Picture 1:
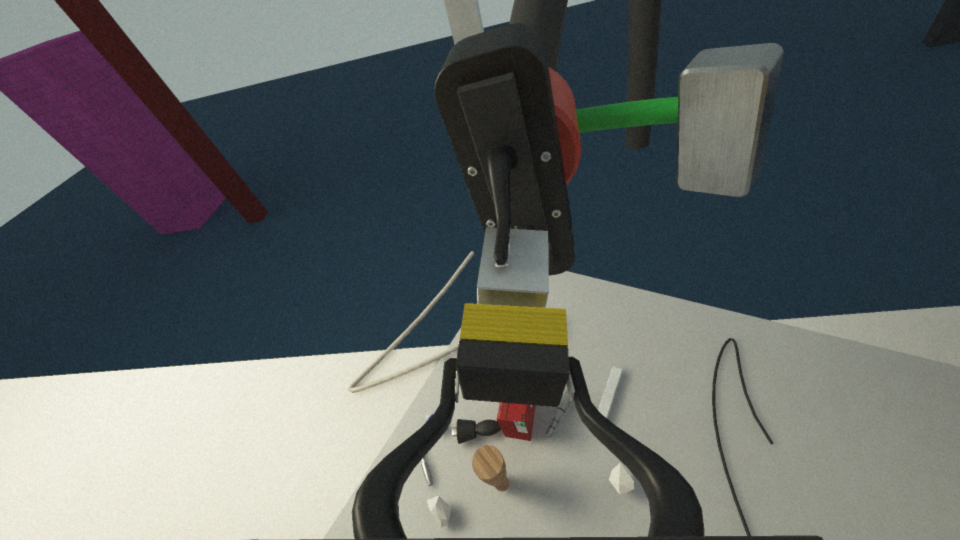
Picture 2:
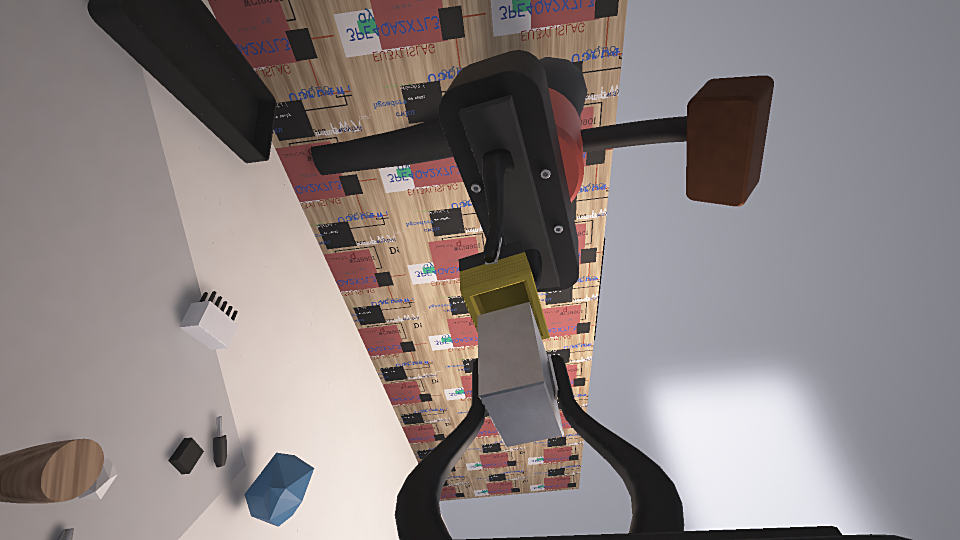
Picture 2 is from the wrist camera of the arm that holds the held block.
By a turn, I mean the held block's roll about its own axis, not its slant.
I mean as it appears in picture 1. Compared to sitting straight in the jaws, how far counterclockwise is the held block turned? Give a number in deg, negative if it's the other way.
-16

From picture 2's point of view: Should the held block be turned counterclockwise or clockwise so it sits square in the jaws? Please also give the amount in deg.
clockwise, 16 deg

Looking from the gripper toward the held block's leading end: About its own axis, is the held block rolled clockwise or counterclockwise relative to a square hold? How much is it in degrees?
counterclockwise, 16 deg
